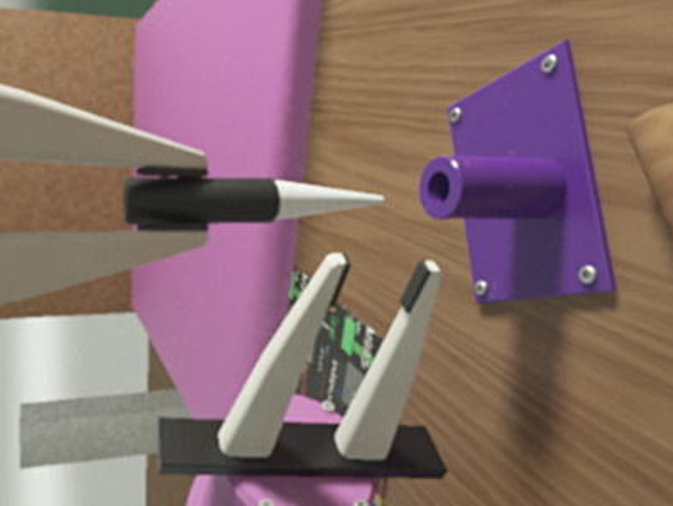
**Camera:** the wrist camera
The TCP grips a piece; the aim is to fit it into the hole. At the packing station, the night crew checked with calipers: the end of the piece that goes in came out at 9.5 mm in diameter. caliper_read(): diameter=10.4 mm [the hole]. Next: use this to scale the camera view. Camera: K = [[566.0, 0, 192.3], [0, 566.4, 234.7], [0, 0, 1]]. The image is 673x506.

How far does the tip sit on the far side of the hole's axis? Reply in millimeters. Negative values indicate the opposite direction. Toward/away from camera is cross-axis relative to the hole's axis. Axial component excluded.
-26.2
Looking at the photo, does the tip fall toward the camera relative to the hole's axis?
Yes
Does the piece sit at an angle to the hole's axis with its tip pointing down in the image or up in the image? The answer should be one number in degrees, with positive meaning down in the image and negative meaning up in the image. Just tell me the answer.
-0.2
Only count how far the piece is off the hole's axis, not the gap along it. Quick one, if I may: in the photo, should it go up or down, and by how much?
Up, 3.5 mm
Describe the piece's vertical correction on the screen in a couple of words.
Move it up
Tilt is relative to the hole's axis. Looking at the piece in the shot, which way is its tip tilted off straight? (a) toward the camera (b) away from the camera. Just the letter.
a
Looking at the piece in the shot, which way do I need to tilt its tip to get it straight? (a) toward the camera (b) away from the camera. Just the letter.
b
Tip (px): (381, 200)
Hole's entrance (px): (438, 187)
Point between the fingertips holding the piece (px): (203, 200)
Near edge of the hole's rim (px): (450, 187)
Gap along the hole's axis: 37.7 mm
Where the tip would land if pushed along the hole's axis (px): (504, 200)
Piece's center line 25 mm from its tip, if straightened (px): (290, 200)
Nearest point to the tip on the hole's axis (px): (330, 187)
